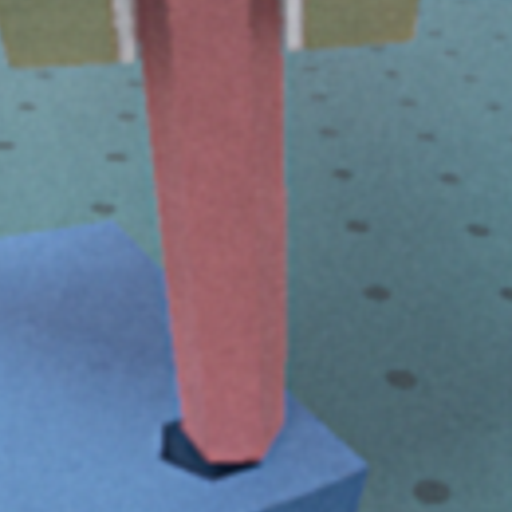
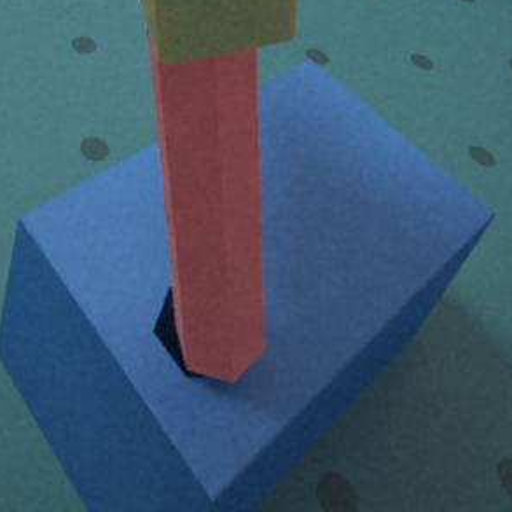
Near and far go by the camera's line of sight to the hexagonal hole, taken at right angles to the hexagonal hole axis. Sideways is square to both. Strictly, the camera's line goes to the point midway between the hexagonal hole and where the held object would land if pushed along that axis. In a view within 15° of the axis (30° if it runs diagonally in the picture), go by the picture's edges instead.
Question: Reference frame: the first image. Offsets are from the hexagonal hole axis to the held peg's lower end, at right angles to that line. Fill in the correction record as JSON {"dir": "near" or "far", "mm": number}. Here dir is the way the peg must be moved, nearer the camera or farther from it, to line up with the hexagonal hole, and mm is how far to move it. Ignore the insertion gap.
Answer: {"dir": "near", "mm": 1.6}
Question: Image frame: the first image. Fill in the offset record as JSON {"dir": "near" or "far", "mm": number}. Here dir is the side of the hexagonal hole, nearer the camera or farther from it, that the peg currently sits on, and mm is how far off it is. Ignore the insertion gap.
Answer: {"dir": "far", "mm": 1.6}
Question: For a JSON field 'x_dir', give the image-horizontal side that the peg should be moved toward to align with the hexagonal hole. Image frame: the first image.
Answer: left
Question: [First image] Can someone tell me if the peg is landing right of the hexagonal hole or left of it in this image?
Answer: It's landing right of it.
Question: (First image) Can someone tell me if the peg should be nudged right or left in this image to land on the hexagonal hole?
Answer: It should be nudged left.
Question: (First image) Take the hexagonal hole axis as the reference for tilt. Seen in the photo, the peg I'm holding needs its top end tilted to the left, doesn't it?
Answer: No
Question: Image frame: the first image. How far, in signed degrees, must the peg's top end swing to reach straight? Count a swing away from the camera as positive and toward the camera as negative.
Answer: +15.7°
